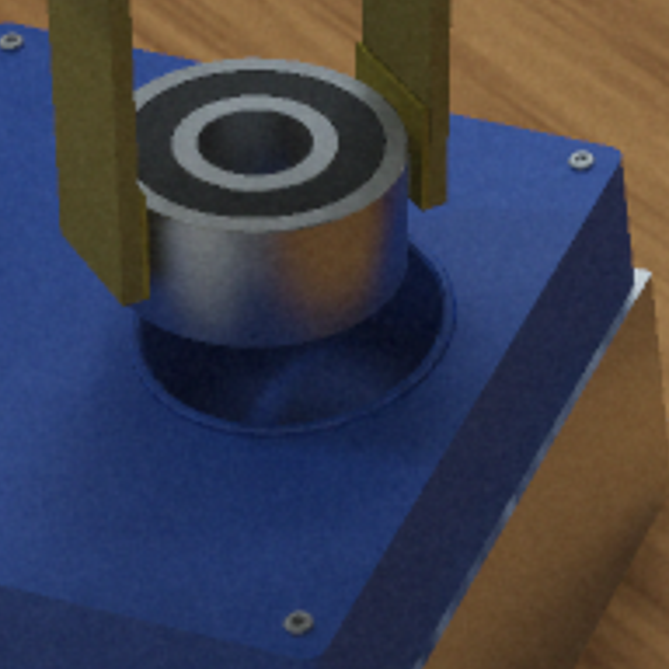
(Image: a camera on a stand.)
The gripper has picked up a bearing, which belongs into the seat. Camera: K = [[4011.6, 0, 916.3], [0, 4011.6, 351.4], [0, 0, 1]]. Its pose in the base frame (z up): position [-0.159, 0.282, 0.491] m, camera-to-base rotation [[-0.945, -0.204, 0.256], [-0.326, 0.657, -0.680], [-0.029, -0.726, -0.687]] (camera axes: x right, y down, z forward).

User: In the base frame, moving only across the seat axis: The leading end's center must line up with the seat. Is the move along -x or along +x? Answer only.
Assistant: -x
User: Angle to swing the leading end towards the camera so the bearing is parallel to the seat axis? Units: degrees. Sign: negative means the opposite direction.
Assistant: -4
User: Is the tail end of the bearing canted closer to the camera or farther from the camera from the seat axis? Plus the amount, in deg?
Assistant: Farther, 4°
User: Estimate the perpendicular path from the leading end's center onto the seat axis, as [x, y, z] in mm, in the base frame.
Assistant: [-5.1, 1.6, 0.0]
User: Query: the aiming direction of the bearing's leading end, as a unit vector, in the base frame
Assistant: [0.07, 0.13, -0.99]
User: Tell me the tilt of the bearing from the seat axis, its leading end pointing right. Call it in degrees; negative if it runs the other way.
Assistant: -8
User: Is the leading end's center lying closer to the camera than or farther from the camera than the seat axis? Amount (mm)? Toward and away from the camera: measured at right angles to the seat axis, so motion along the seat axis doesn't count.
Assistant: Farther, 4.1 mm
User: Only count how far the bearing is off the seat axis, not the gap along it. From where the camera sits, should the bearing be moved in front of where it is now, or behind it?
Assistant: in front
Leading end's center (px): (257, 255)
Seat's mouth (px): (292, 317)
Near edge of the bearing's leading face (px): (275, 346)
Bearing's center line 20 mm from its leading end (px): (255, 147)
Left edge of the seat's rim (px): (143, 344)
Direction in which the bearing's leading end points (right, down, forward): [-0.08, 0.79, 0.61]
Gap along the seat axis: 9.9 mm
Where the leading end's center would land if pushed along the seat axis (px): (266, 303)
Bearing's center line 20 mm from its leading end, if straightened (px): (238, 154)
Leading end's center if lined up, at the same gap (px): (283, 268)
